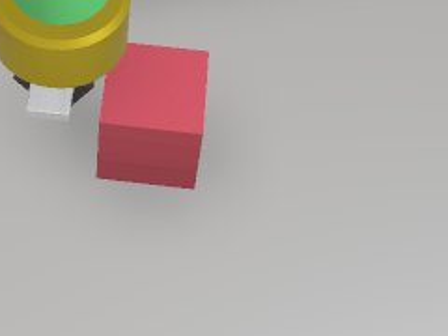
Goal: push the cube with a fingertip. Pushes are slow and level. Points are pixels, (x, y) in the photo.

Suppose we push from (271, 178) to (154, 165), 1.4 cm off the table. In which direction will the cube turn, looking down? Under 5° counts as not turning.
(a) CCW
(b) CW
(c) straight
b
